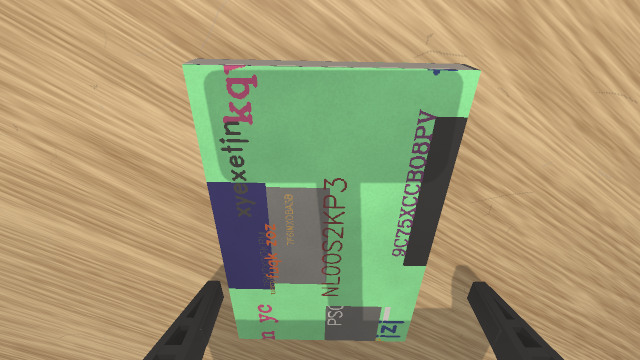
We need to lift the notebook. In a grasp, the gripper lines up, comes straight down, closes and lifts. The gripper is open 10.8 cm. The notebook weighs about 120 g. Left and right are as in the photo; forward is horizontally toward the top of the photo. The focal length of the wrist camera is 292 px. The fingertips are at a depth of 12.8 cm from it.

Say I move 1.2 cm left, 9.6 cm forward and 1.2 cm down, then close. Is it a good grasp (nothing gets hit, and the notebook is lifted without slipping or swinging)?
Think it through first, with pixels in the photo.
Open fingertips: [143, 45] and [494, 44]
Their height above the table: 0.5 cm
Way in: clear.
The fingers overlap it by 0.7 cm from their tips.
They only catch its edge, so the first finger pushes it aside.
Answer: No.
